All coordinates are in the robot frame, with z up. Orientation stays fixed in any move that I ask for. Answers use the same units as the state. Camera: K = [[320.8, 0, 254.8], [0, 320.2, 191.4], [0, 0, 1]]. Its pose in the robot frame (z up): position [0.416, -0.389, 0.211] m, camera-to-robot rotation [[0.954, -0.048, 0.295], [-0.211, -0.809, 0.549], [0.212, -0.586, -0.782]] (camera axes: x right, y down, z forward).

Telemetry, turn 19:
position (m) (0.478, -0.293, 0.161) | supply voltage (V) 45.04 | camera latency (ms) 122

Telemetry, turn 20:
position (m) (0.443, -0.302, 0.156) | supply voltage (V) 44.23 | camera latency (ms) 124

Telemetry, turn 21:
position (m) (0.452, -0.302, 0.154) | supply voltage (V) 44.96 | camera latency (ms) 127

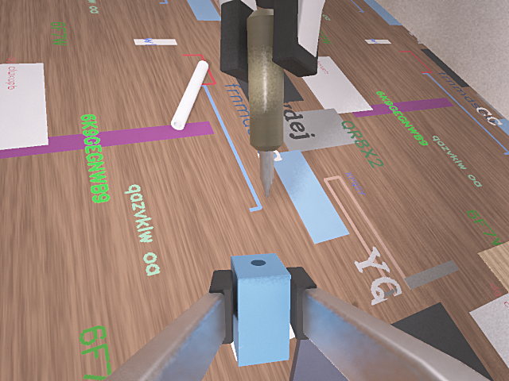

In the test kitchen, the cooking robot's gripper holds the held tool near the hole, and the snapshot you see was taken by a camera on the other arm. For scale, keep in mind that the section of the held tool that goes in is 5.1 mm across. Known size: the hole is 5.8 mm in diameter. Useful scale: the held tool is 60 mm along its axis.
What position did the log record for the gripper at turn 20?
(0.443, -0.302, 0.156)
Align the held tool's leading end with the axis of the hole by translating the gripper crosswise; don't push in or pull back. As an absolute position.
(0.449, -0.301, 0.153)
